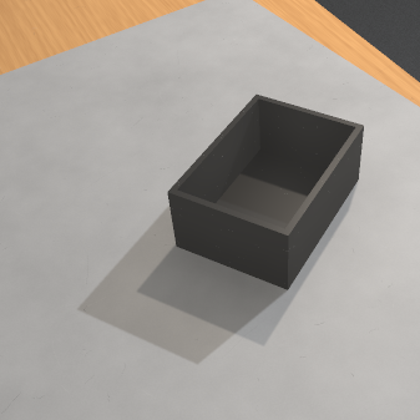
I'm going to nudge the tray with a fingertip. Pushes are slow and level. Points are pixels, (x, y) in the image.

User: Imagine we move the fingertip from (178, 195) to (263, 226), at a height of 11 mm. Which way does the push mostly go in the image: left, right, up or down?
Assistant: right

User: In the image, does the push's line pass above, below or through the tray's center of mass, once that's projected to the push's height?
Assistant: Below it

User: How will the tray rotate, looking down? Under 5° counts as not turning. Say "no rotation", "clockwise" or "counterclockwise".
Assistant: counterclockwise
